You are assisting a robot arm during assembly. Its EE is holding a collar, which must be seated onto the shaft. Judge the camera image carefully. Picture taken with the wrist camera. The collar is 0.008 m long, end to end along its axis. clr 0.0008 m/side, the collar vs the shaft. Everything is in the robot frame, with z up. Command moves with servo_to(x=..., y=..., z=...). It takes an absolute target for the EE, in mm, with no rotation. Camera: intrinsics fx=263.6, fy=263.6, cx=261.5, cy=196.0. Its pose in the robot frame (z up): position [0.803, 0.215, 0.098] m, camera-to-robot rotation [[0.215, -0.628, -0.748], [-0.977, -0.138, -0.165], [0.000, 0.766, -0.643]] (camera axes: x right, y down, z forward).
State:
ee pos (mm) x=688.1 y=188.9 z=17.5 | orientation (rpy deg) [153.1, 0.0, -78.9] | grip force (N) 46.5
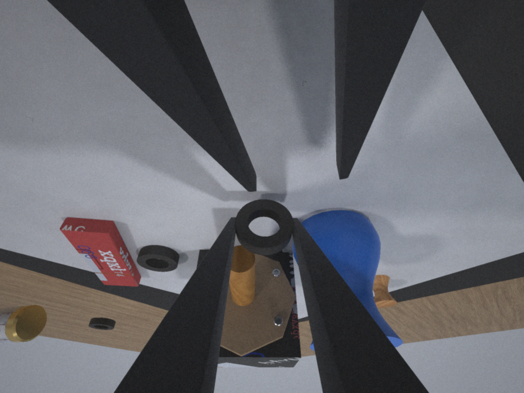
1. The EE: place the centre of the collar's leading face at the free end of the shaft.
servo_to(x=679.0, y=199.6, z=30.7)
